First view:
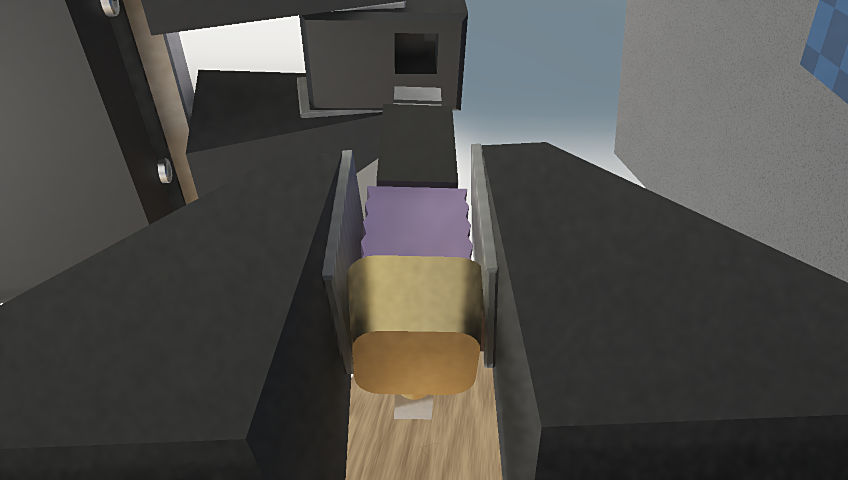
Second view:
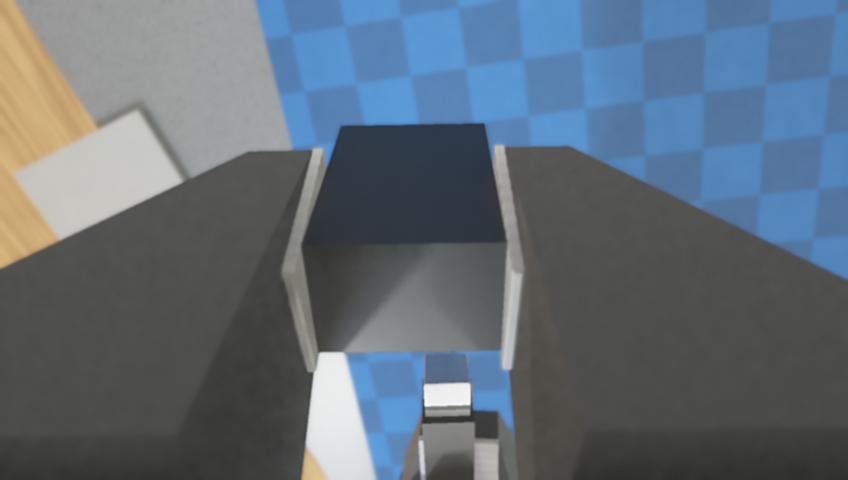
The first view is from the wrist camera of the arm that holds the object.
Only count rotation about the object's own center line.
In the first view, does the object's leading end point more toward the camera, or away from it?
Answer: Away

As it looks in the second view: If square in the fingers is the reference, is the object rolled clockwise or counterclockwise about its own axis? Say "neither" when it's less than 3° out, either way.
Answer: Counterclockwise

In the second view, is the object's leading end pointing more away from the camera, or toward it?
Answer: Toward

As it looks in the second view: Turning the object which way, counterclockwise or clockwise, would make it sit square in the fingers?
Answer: Clockwise
